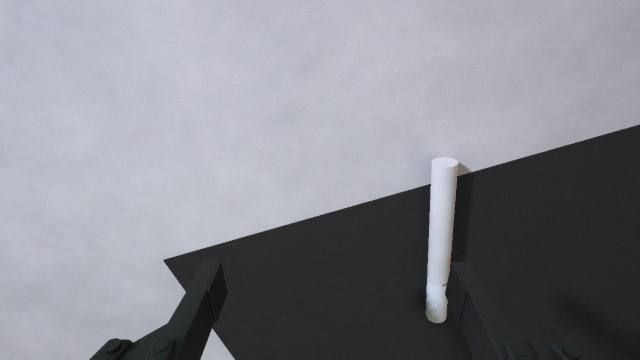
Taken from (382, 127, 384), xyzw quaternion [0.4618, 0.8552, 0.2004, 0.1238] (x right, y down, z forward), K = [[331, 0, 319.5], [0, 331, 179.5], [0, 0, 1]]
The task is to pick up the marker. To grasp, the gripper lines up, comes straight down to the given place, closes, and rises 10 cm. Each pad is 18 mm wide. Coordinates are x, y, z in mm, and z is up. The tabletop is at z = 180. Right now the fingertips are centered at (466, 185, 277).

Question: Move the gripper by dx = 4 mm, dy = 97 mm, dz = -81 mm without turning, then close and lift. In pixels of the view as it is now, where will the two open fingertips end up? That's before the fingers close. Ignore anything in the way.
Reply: (375, 257) and (510, 257)

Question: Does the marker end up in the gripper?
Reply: No.

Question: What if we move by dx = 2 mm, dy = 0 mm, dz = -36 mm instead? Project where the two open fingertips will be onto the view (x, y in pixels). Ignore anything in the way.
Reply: (242, 231) and (424, 231)

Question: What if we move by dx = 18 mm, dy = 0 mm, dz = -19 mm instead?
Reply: (220, 271) and (411, 272)

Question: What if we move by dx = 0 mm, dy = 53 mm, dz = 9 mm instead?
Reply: (325, 342) and (545, 344)

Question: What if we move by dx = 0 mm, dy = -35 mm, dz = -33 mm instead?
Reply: (180, 199) and (372, 198)

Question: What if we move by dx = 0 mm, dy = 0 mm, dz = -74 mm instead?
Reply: (257, 193) and (410, 192)

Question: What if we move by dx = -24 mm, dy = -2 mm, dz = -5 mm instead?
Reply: (248, 230) and (481, 229)

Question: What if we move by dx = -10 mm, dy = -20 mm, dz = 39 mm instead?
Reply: (144, 320) and (463, 323)

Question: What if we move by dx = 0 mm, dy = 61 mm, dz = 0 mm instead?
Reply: (340, 331) and (545, 333)
